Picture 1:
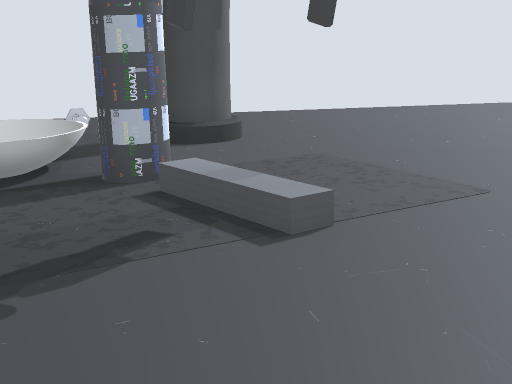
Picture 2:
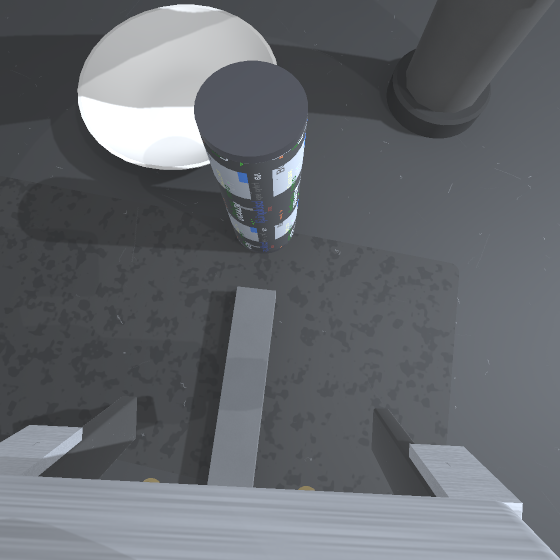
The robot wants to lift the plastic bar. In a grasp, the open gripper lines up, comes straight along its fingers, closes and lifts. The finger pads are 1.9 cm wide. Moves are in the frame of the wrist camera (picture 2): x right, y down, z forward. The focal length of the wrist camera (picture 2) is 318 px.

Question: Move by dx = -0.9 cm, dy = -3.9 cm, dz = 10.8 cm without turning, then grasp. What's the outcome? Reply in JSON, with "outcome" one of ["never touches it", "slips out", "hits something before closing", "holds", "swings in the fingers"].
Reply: {"outcome": "holds"}

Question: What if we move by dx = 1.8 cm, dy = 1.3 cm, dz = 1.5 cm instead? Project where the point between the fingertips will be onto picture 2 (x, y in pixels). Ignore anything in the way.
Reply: (293, 435)

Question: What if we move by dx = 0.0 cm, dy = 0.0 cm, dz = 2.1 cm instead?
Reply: (257, 403)
